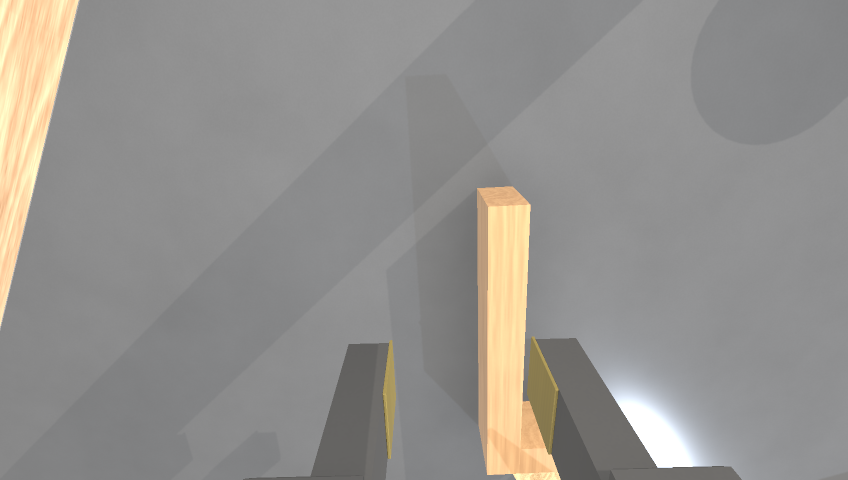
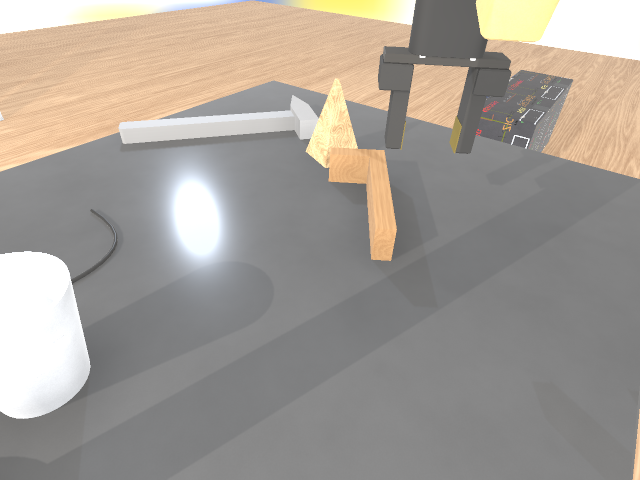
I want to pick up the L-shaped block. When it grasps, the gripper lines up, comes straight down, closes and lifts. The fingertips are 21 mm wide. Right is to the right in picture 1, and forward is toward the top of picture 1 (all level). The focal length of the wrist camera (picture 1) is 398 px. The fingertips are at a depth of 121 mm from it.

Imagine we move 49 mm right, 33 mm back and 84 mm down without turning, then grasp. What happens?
A finger hits the L-shaped block on the way in.

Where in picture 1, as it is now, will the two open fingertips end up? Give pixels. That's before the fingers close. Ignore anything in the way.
(498, 317) and (575, 315)

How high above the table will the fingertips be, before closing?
12 mm

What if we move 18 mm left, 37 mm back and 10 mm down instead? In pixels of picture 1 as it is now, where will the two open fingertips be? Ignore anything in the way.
(349, 436) and (463, 433)

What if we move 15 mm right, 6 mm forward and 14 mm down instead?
(440, 326) and (563, 323)

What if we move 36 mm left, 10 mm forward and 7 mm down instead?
(280, 329) and (411, 326)

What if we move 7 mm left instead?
(371, 369) and (505, 365)
